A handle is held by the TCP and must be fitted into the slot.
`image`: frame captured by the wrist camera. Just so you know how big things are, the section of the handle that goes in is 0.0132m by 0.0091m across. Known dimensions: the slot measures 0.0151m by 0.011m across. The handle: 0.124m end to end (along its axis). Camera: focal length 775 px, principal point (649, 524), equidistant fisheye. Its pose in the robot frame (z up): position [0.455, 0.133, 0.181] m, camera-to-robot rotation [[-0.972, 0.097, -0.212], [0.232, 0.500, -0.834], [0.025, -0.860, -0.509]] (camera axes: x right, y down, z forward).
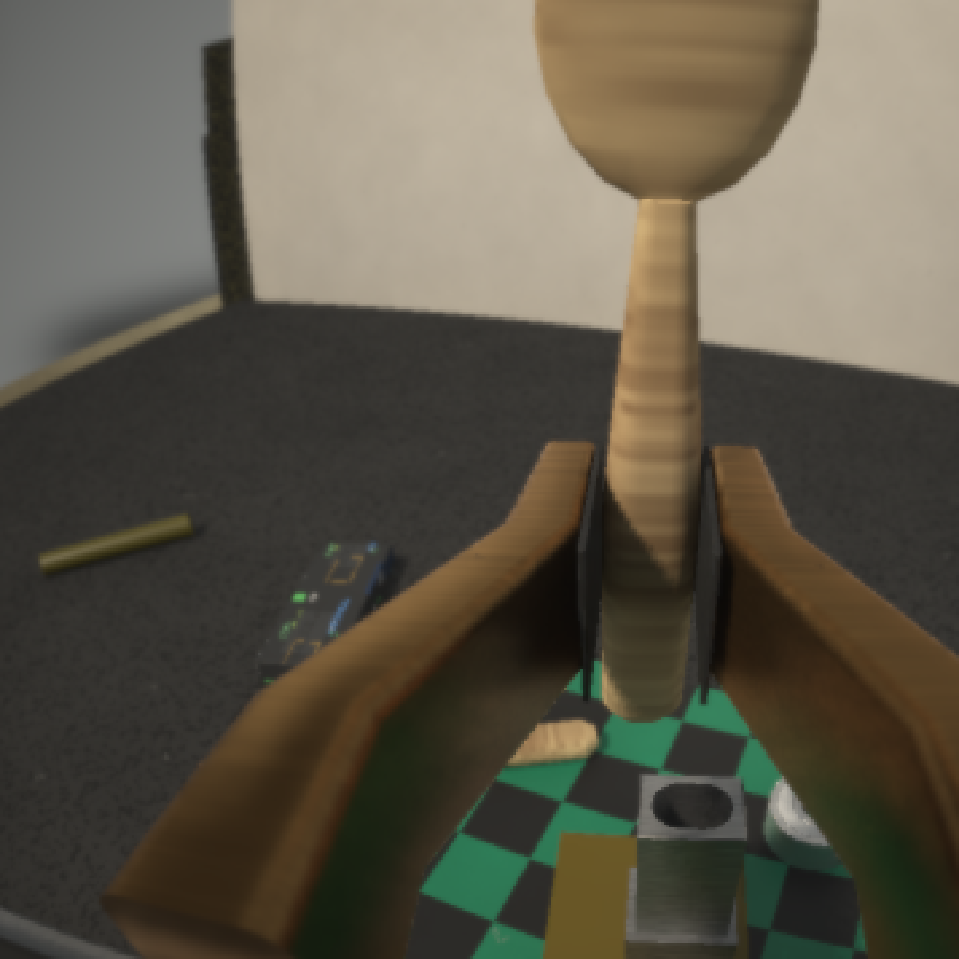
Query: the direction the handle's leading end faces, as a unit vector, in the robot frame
[-0.02, -0.14, -0.99]
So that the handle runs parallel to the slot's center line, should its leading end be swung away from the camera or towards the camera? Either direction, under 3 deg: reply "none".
towards
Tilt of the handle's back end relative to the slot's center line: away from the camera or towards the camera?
towards
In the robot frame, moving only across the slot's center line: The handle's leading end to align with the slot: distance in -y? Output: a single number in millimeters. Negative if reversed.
-5.7
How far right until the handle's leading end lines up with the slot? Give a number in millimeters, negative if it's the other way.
10.0
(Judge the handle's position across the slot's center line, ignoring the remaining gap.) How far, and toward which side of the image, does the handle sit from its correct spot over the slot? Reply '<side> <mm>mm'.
left 10.0mm
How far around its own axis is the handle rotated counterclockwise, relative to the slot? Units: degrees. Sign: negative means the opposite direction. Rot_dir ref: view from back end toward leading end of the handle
4
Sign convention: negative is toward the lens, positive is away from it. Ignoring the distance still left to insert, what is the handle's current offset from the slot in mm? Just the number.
2.9
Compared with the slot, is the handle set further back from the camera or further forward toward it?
Further back
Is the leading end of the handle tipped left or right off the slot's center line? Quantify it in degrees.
left, 1 deg
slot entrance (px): (692, 805)
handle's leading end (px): (641, 709)
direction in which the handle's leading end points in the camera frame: [-0.04, 0.78, 0.63]
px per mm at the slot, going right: 5.4
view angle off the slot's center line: 39 deg
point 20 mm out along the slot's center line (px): (699, 731)
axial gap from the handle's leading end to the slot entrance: 21.7 mm
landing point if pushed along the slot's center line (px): (639, 791)
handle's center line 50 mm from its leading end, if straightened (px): (648, 435)
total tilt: 8 deg
